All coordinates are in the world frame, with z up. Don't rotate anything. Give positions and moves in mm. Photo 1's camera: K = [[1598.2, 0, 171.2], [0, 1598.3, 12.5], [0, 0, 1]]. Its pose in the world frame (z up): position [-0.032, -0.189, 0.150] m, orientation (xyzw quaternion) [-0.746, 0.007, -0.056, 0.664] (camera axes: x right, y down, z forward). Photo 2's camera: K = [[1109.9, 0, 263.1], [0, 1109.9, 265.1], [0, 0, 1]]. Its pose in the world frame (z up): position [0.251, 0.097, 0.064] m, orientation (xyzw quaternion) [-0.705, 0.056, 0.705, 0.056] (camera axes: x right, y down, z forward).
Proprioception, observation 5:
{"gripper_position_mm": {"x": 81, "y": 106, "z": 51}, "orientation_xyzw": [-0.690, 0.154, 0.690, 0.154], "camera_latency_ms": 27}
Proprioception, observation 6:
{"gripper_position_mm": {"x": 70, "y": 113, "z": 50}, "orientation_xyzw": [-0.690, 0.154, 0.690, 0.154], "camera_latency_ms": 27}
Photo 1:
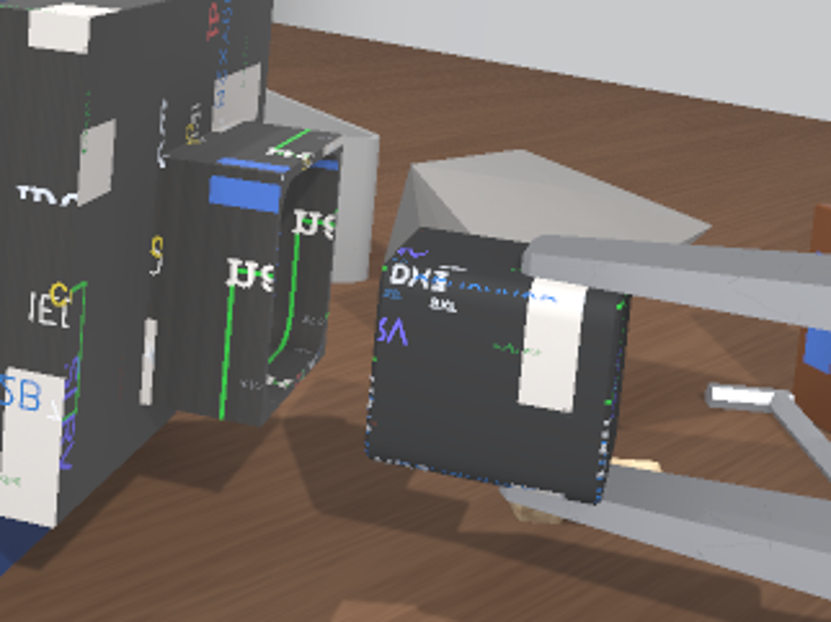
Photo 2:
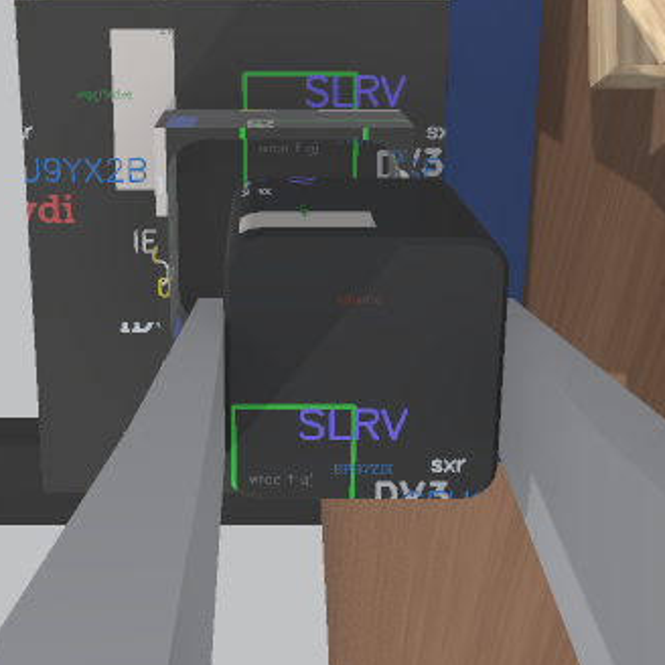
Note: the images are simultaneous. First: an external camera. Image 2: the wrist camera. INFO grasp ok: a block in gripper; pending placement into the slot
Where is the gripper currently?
{"x": 70, "y": 113, "z": 50}

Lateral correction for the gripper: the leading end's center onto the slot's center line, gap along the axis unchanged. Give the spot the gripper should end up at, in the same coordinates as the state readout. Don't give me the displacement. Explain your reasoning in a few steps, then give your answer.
Now at {"x": 70, "y": 113, "z": 50}
Move by {"x": 0, "y": 1, "z": 11}
x: 70 + 0 = 70
y: 113 + 1 = 114
z: 50 + 11 = 61
Final answer: {"x": 70, "y": 114, "z": 61}

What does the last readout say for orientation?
[-0.690, 0.154, 0.690, 0.154]
